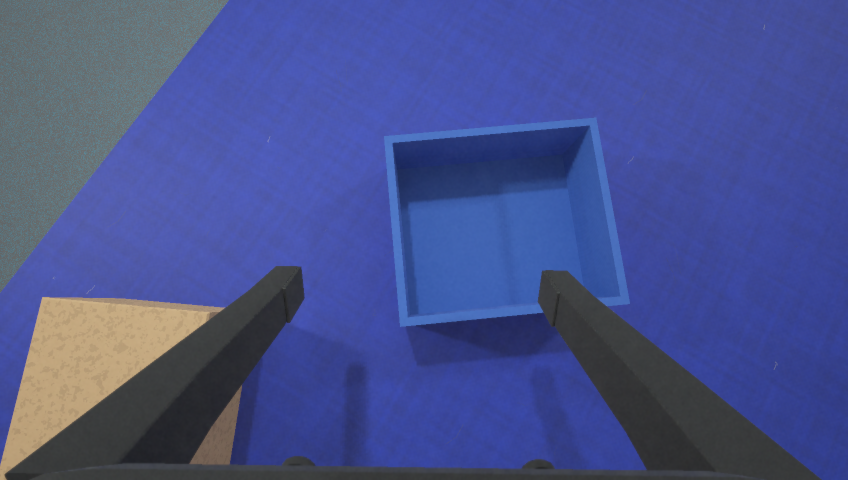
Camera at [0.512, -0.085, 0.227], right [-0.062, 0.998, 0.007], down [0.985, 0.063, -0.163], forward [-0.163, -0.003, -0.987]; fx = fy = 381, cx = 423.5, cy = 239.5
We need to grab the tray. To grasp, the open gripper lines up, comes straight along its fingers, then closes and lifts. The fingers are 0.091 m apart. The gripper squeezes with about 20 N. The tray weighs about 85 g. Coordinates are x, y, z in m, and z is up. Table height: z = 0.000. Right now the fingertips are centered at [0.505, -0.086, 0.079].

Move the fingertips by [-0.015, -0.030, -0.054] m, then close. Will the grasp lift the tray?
Yes
